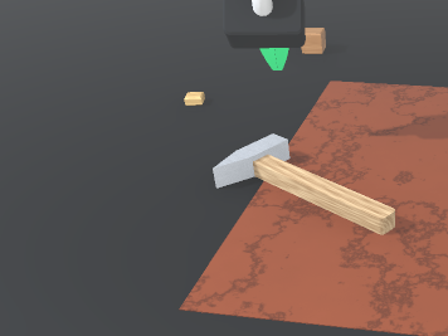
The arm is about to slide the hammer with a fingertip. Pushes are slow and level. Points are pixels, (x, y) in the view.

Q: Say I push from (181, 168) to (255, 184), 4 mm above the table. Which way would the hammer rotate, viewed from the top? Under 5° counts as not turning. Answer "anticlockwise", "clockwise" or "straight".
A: anticlockwise
